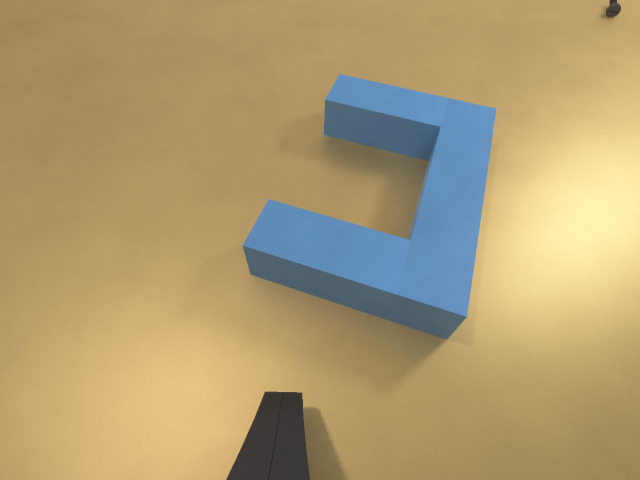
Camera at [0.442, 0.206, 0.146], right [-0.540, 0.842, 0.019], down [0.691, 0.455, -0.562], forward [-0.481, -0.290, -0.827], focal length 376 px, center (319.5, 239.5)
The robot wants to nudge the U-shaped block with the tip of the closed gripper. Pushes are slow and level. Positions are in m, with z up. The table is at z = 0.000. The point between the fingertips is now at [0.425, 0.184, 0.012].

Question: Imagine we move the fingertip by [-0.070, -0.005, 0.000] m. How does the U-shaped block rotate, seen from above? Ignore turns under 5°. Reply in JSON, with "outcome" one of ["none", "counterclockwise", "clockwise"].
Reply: {"outcome": "none"}
